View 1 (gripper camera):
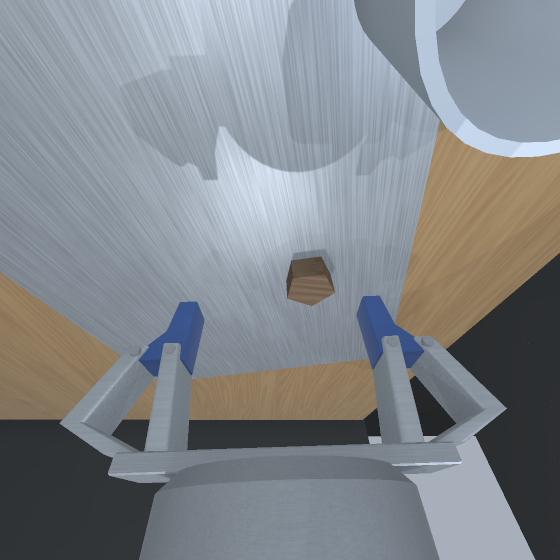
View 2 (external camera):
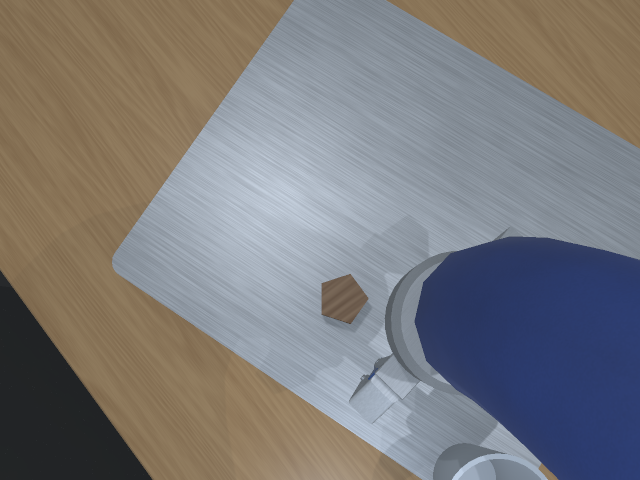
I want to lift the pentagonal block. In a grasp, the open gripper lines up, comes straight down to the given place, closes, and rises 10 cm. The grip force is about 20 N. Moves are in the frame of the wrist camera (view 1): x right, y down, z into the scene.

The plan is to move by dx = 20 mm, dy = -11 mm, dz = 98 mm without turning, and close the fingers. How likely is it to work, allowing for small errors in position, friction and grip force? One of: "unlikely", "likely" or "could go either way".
likely

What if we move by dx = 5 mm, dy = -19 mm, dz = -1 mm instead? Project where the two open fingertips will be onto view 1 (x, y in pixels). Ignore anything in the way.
(209, 276) and (368, 271)

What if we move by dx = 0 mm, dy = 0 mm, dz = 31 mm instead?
(215, 305) and (344, 301)

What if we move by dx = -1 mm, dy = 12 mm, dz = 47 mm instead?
(220, 319) and (337, 315)

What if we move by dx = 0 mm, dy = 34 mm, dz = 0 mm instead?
(201, 375) and (359, 370)
